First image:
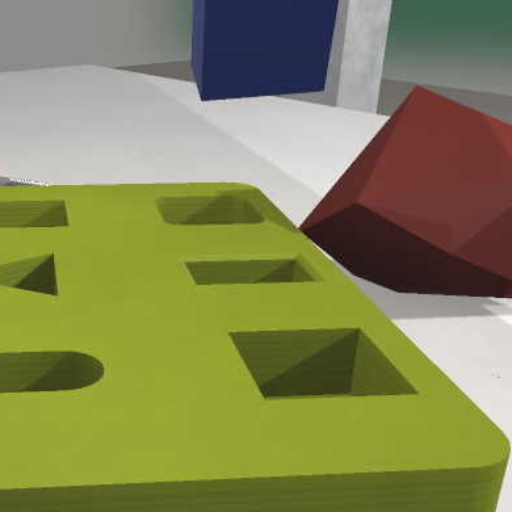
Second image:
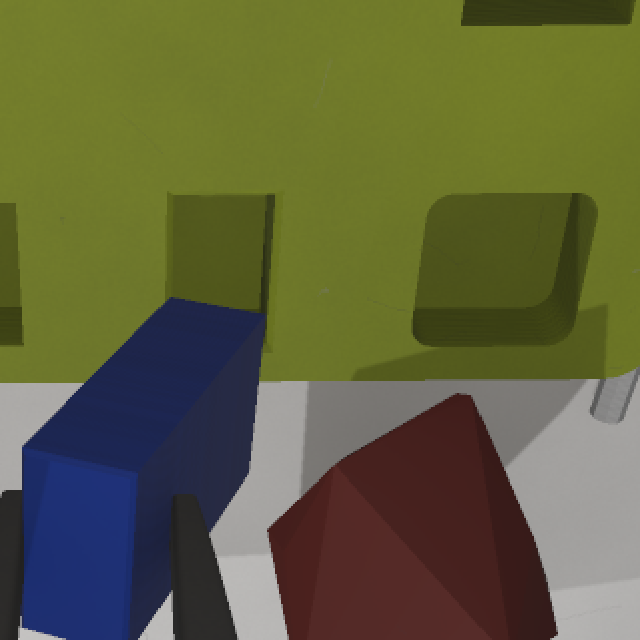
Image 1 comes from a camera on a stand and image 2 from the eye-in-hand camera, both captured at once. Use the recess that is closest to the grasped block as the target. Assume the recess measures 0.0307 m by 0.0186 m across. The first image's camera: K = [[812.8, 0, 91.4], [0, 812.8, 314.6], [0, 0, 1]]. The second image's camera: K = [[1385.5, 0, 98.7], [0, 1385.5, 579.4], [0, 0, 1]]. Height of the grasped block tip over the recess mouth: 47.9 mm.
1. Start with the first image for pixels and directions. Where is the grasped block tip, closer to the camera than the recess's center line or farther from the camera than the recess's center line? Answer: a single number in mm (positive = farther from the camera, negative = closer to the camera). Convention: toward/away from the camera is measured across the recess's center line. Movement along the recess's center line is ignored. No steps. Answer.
-5.3

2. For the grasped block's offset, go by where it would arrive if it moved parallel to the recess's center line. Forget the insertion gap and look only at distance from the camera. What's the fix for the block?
Move it away from the camera.

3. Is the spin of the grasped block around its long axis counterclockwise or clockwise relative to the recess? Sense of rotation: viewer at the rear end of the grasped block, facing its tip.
clockwise

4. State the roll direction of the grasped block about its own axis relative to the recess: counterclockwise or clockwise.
clockwise

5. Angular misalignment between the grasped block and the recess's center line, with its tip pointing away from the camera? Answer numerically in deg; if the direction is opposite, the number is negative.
22

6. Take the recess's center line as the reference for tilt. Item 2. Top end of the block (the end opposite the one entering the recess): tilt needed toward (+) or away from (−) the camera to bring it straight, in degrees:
-22°
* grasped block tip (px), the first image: (255, 80)
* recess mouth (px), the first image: (249, 268)
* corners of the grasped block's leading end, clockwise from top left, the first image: (194, 69), (304, 60), (319, 91), (203, 101)
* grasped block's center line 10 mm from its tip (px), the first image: (259, 39)
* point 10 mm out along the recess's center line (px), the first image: (252, 231)
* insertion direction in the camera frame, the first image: [0.00, 0.91, 0.41]
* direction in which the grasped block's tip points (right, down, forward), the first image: [0.06, 0.70, 0.71]
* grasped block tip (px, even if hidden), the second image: (211, 385)
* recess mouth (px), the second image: (221, 274)
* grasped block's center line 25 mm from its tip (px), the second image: (158, 452)
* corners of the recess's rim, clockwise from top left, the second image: (173, 197), (275, 196), (266, 347), (170, 347)
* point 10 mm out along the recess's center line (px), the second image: (224, 298)
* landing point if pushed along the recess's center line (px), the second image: (198, 257)
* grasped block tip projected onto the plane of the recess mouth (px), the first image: (239, 274)
